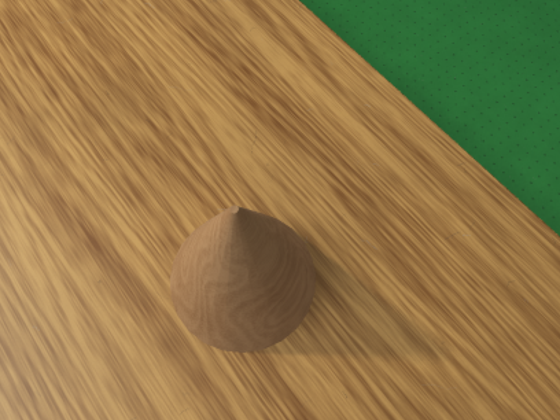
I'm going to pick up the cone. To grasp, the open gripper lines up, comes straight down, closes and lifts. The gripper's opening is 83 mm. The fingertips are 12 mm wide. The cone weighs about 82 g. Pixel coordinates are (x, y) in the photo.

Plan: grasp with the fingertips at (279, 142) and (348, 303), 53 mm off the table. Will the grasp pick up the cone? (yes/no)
no
